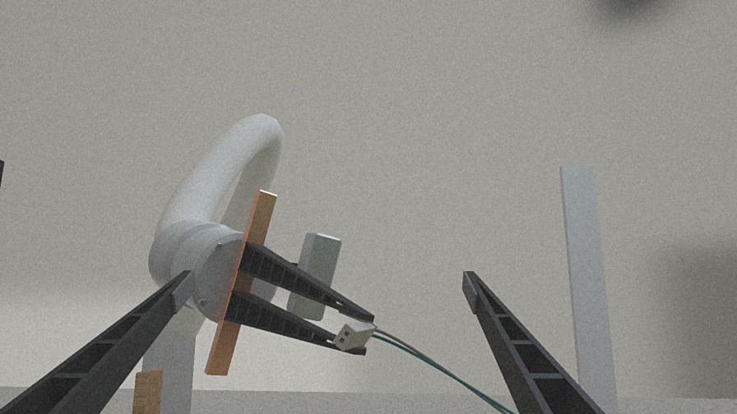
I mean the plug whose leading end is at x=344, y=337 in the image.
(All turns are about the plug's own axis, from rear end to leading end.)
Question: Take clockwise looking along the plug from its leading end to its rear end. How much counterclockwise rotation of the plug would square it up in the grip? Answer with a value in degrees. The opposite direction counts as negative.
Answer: +22
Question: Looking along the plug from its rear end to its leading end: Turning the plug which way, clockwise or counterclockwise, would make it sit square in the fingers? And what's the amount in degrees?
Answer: 22° clockwise
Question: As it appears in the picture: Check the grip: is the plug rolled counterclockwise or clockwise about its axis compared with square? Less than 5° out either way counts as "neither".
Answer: clockwise
